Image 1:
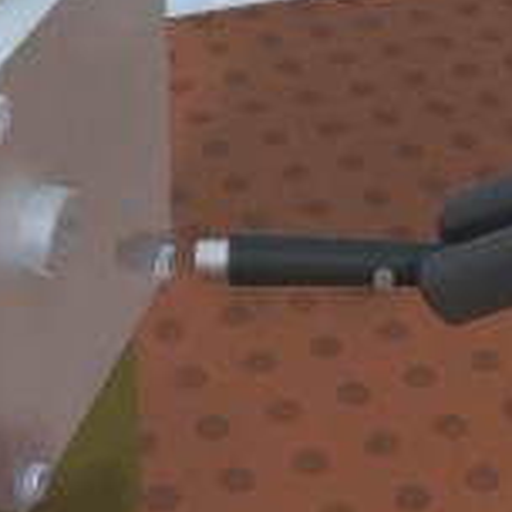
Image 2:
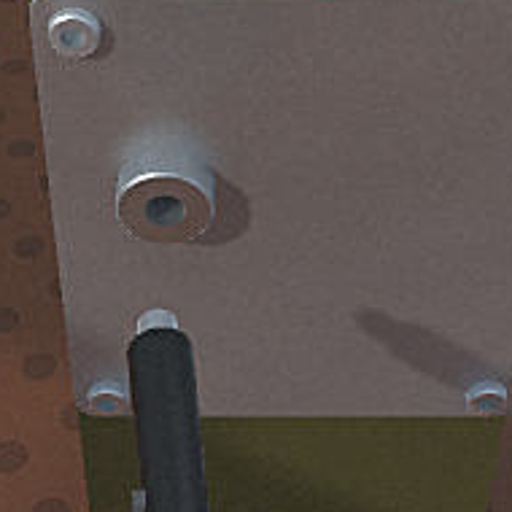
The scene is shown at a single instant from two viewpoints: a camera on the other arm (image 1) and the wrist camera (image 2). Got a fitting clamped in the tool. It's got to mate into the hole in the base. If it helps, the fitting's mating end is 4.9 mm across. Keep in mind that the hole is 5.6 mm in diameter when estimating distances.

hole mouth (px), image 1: (66,234)
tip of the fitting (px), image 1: (199,257)
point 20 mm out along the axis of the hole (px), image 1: (194,263)
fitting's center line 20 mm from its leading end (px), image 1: (338,261)
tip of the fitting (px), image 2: (157,324)
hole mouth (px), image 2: (164,211)
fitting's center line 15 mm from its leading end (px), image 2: (166,415)
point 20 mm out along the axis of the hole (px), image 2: (157,326)
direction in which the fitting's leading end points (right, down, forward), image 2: [-0.12, -0.47, 0.87]
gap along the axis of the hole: 0.0207 m
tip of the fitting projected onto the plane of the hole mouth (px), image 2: (164,204)
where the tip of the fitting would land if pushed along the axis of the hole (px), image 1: (66,227)

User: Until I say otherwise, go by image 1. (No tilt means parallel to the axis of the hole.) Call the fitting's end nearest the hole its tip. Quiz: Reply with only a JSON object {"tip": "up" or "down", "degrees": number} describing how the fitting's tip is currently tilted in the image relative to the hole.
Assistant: {"tip": "down", "degrees": 11}

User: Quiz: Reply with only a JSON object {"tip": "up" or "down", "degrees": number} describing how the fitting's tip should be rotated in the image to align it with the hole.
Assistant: {"tip": "up", "degrees": 11}

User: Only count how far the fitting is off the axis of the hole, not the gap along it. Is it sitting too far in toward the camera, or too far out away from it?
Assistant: Too far in toward the camera

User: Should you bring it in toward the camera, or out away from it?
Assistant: Out away from it
